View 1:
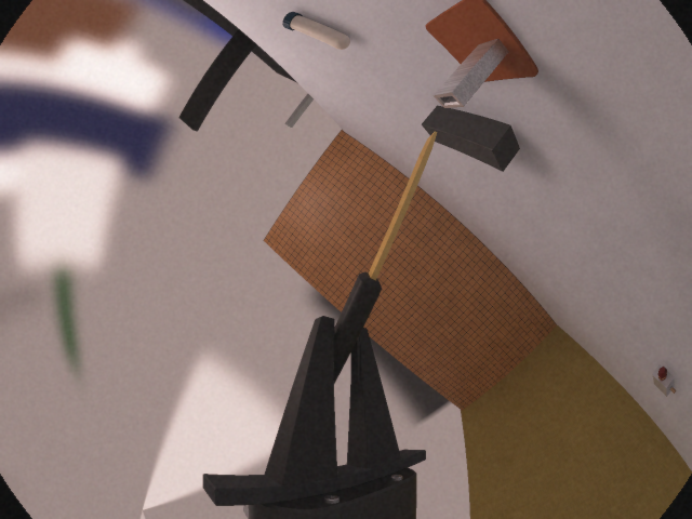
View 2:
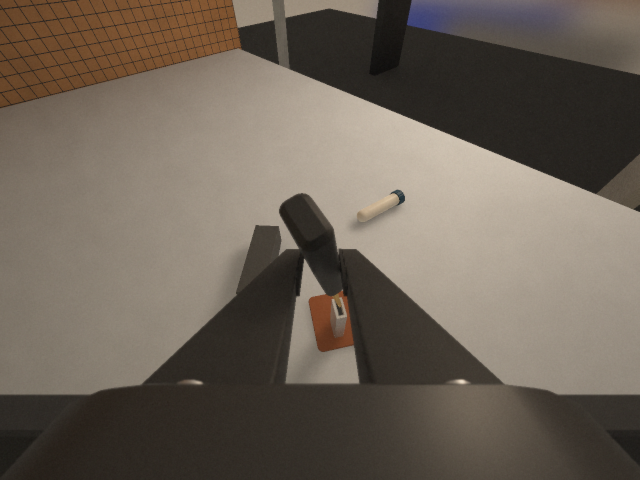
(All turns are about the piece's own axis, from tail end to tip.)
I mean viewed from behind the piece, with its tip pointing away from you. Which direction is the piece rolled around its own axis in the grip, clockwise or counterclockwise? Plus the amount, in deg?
counterclockwise, 32 degrees
